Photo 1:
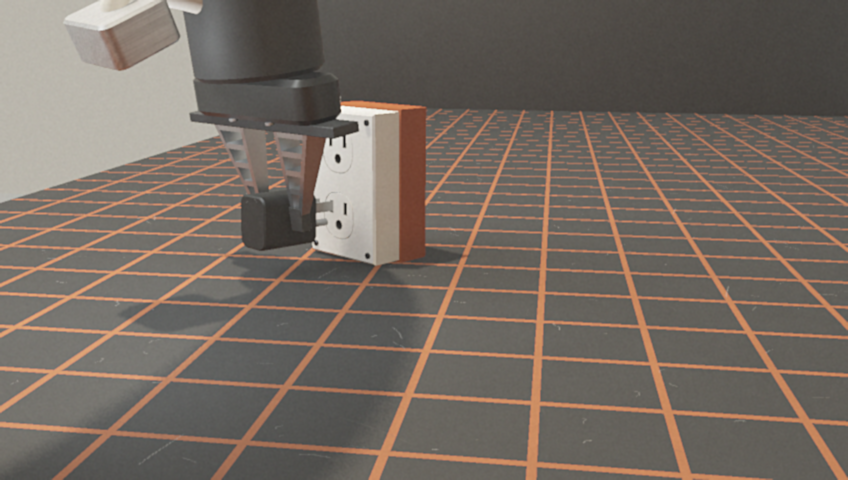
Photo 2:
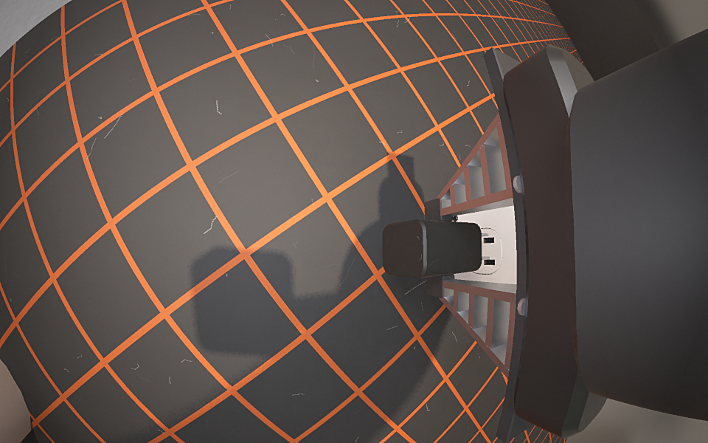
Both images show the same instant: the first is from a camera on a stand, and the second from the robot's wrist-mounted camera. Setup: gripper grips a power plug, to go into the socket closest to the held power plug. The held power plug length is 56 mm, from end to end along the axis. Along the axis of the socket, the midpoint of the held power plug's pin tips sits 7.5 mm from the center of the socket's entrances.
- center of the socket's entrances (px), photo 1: [338, 215]
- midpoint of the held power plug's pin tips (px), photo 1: [326, 212]
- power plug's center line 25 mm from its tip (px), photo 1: [294, 216]
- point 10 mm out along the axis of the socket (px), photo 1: [326, 218]
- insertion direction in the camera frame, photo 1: [0.68, -0.16, 0.71]
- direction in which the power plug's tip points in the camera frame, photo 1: [0.69, -0.13, 0.71]
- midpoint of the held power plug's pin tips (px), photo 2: [478, 246]
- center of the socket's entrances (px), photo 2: [482, 251]
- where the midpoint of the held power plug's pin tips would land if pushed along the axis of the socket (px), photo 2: [485, 246]
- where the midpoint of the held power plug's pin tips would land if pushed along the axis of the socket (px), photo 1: [335, 210]
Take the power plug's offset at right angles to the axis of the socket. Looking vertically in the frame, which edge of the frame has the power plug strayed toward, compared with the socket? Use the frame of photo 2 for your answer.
The top edge
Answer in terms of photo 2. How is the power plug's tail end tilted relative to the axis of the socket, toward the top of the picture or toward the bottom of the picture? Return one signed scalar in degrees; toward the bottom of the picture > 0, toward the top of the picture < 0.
-1
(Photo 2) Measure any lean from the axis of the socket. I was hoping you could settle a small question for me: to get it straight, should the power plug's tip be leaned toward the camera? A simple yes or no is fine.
Yes
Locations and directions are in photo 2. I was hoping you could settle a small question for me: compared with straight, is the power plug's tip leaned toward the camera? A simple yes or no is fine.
No
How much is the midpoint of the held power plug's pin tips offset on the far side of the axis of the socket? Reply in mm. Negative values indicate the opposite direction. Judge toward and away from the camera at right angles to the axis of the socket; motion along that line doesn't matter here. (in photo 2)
-2.9
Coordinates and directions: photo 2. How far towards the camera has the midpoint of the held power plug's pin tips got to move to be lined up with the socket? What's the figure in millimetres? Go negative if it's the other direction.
-2.9
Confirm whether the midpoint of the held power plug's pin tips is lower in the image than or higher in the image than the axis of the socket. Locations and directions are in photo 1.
higher
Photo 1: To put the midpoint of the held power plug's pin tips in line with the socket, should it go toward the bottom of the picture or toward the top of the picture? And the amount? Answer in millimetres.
3.4 mm down
